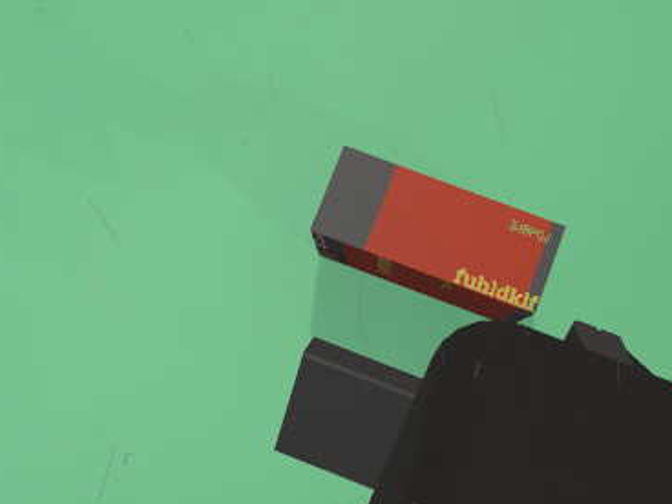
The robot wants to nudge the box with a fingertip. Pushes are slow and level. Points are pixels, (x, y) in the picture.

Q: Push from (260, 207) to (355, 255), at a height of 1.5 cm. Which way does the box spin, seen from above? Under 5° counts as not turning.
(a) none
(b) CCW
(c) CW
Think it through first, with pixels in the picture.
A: In the picture, it goes mostly right.
The center of mass is at (432, 242).
The push's line passes below the center of mass.
Pushing right, below the center of mass, turns it counterclockwise.
Answer: b
